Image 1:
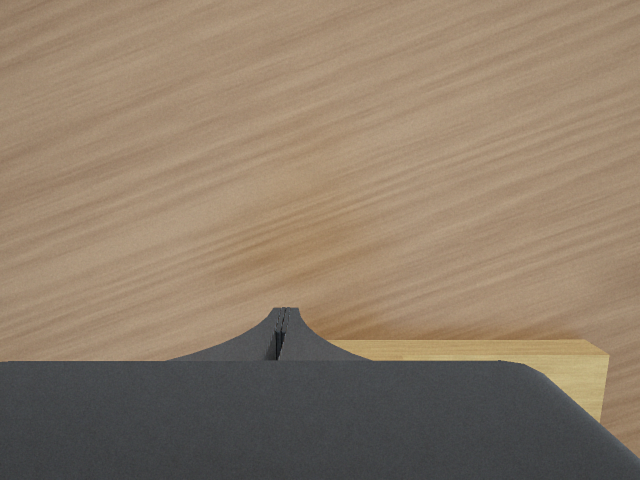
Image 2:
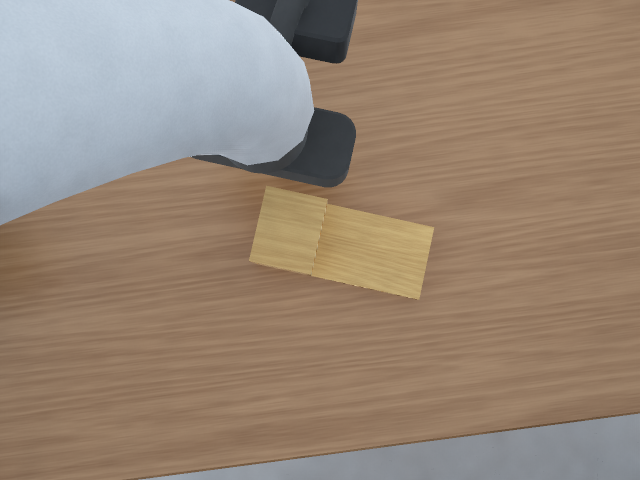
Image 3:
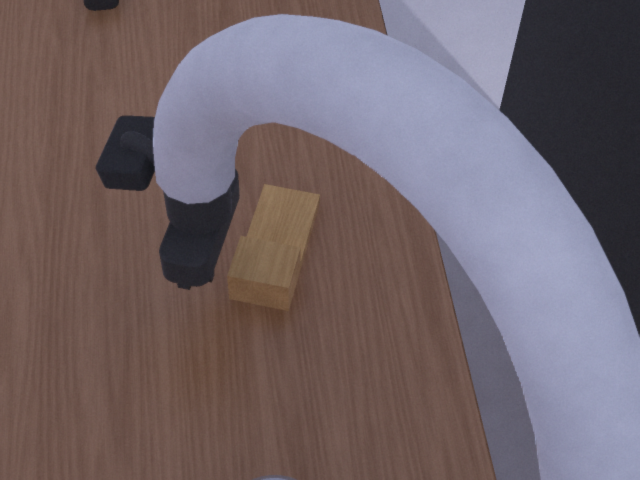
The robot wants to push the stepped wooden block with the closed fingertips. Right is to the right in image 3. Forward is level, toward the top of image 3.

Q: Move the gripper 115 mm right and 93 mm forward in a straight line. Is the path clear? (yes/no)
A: no
